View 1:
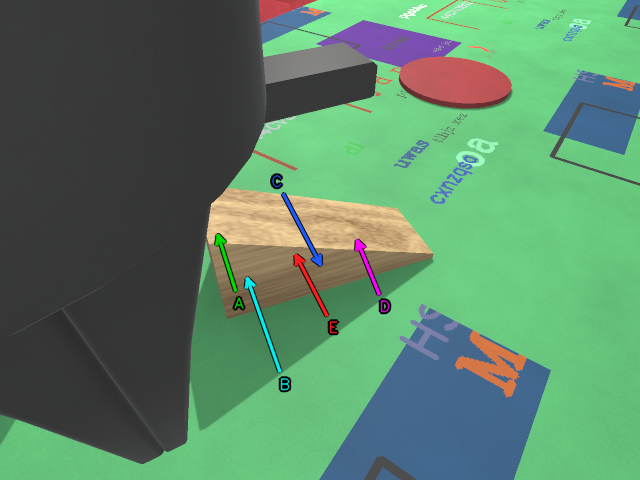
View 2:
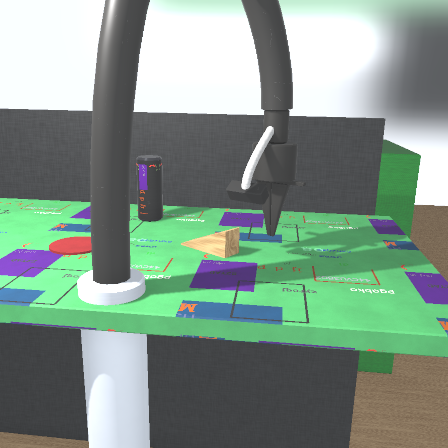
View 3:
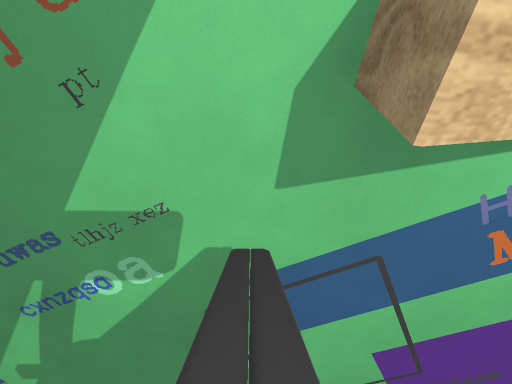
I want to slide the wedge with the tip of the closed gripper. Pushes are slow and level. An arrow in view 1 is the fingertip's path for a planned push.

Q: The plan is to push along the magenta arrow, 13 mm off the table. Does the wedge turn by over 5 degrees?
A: Yes
